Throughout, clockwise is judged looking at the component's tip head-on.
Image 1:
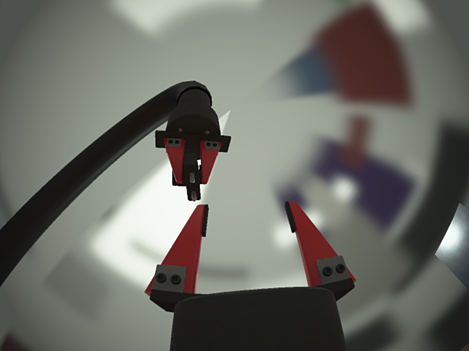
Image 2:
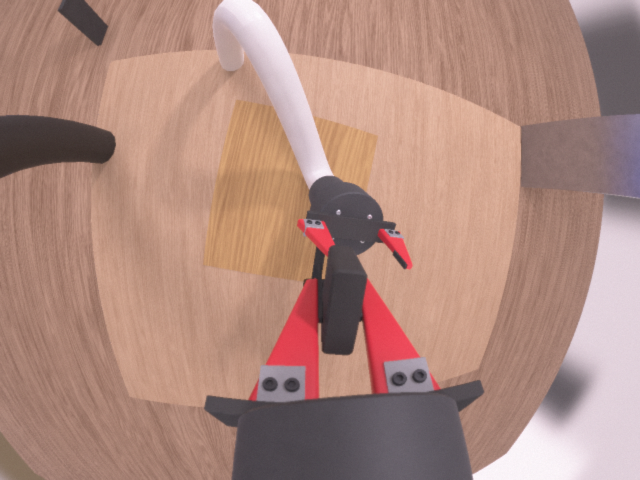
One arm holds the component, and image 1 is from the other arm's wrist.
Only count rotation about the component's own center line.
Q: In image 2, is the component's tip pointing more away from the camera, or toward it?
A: Away
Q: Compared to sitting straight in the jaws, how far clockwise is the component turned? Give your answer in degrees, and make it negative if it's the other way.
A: -8
